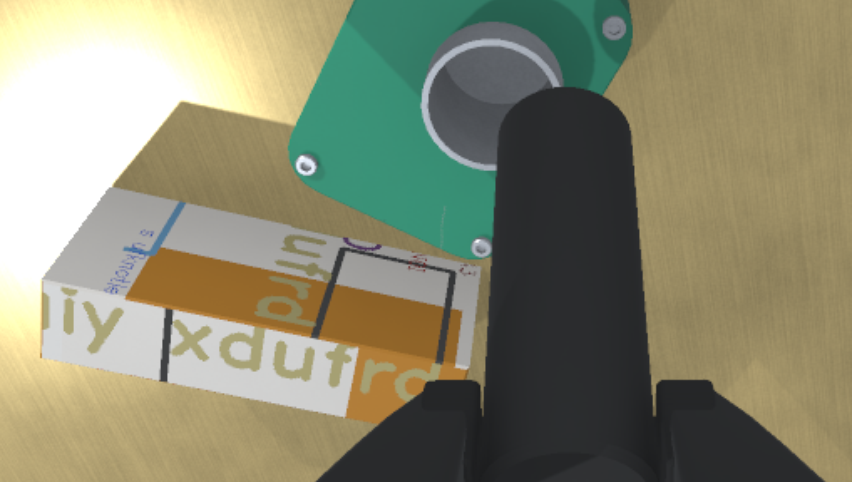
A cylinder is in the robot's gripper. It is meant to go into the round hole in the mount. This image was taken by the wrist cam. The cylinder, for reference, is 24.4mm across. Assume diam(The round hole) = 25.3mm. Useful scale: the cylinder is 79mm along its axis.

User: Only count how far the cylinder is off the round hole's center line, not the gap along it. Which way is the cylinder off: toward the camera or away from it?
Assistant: Toward the camera, 2.2 mm.
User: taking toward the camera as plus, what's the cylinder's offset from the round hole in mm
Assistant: +2.2 mm
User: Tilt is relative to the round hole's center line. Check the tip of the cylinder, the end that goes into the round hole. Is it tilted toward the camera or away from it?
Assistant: Toward the camera
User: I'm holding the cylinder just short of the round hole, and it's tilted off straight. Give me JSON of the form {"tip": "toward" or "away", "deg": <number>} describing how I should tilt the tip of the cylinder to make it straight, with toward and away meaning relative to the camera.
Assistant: {"tip": "away", "deg": 12.7}
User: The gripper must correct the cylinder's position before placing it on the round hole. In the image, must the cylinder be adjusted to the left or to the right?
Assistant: To the left
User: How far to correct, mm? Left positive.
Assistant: 14.0 mm
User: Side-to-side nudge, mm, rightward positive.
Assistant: -14.0 mm
